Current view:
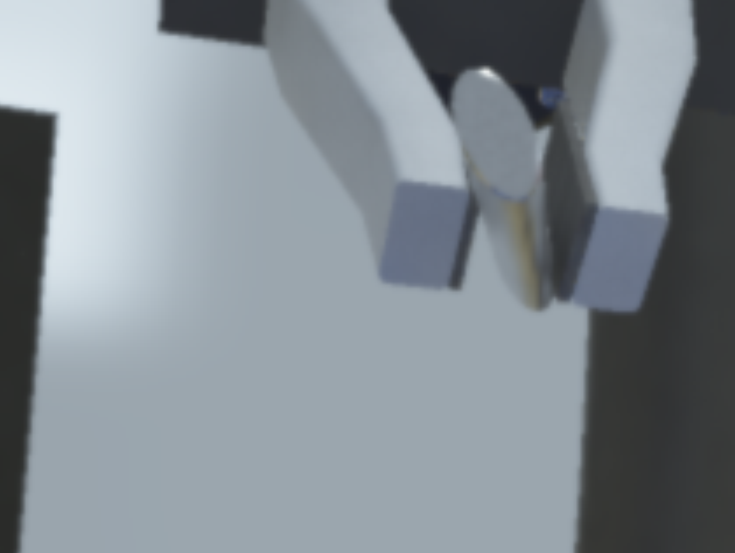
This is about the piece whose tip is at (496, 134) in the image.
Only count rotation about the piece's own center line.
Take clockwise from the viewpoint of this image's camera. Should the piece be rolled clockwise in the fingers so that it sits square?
Yes
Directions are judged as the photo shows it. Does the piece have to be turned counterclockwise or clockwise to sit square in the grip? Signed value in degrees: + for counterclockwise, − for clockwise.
-29
